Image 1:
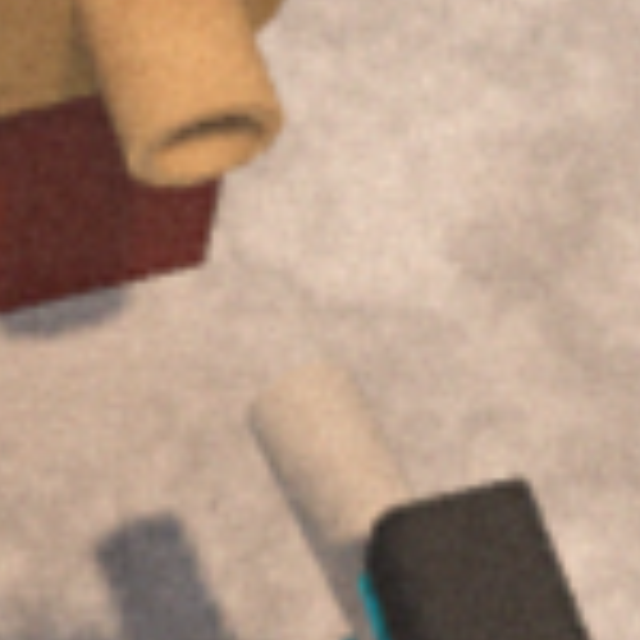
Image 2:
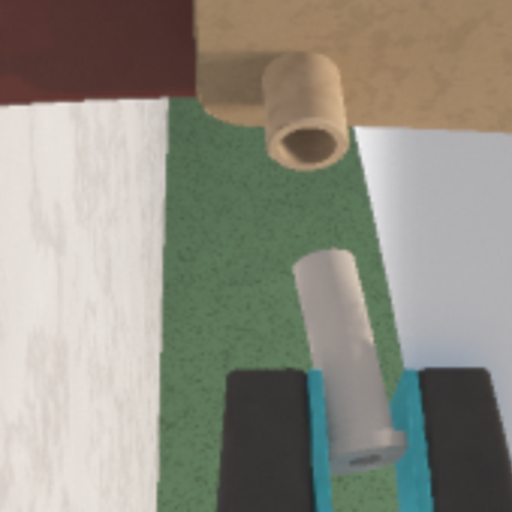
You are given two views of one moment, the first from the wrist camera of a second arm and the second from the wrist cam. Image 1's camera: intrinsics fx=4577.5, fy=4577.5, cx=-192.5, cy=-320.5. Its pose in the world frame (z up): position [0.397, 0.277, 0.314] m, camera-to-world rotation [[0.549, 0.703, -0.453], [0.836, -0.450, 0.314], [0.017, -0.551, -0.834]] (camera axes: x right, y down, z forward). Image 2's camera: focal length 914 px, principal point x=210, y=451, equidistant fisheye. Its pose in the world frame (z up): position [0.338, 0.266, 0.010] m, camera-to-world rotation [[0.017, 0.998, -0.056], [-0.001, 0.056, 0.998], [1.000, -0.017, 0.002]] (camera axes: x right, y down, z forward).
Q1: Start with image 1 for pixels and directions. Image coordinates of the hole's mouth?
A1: x=208, y=146

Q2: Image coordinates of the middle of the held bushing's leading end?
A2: x=300, y=397

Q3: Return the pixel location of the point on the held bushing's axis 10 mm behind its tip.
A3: x=360, y=517

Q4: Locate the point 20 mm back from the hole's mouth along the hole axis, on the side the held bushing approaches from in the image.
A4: x=298, y=397

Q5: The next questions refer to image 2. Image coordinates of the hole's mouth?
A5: x=307, y=146

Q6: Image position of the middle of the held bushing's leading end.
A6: x=323, y=264

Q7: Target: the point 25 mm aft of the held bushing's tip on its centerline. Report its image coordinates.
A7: x=363, y=445

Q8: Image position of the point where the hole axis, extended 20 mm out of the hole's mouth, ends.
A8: x=318, y=262

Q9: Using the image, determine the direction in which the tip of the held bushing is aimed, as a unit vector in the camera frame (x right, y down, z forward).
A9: [-0.15, -0.95, 0.28]

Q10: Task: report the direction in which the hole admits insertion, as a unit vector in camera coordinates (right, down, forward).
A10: [-0.02, -0.93, 0.36]

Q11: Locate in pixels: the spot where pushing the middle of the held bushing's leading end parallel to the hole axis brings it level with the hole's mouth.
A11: x=312, y=146

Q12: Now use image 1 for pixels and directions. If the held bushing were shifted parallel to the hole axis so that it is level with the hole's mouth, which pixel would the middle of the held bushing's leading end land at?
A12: x=208, y=142

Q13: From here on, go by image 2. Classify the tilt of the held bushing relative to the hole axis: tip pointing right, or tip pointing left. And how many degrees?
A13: left, 7°

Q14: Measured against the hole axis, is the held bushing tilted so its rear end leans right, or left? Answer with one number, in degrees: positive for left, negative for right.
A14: -7

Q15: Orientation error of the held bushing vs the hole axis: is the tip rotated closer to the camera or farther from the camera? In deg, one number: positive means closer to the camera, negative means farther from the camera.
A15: +6

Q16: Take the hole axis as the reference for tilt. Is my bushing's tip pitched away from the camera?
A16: No.
